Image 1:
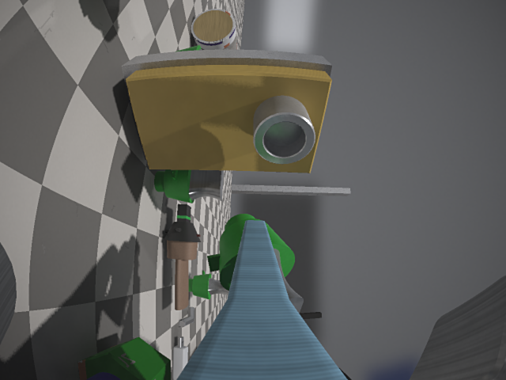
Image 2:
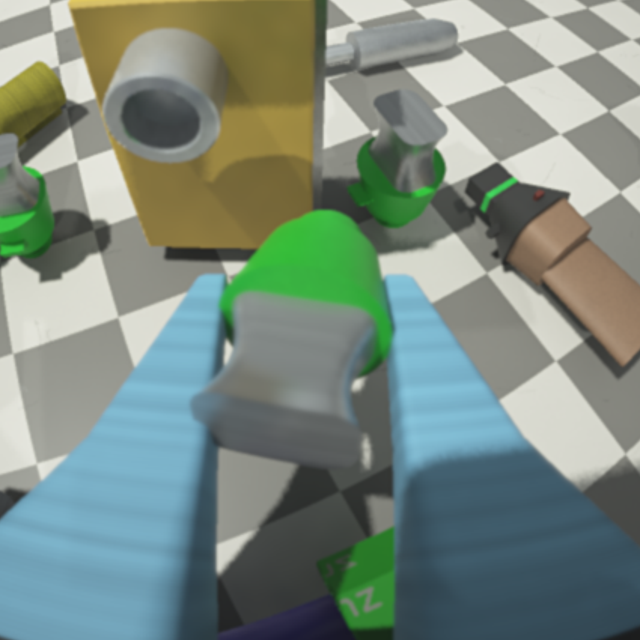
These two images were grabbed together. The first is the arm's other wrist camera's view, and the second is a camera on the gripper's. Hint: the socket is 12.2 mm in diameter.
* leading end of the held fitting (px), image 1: [240, 226]
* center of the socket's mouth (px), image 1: [284, 140]
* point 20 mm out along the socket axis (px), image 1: [293, 191]
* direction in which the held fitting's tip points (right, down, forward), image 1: [-0.29, -0.55, 0.79]
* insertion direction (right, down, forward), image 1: [0.00, -0.72, 0.70]
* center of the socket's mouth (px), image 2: [159, 122]
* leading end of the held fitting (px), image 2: [328, 238]
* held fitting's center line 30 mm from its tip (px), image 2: [281, 409]
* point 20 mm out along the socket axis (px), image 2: [130, 232]
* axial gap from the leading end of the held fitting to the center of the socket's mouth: 12 mm
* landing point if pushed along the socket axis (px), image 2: [326, 178]
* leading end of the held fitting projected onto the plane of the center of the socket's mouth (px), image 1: [241, 198]

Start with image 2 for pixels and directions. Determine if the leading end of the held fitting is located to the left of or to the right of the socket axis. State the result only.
right

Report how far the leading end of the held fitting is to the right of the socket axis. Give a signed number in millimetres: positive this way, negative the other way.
26

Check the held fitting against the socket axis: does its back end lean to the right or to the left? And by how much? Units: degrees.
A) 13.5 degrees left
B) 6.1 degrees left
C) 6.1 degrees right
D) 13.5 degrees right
A

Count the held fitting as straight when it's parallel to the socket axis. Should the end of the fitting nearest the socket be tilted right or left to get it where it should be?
left

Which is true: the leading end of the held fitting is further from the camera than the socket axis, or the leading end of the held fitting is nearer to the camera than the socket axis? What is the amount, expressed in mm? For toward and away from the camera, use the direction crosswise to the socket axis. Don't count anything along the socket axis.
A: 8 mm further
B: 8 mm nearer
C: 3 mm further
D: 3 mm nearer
A

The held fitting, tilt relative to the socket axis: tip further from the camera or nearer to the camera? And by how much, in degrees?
further, 15.0 degrees

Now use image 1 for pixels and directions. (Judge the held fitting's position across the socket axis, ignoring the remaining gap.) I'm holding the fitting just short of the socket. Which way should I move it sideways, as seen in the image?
Right.

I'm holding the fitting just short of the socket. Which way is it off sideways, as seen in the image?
Left.

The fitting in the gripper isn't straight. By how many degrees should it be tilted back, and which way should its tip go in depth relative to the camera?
10.0°, tip toward the camera

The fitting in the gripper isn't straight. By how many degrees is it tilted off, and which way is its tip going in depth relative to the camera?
10.0°, tip away from the camera
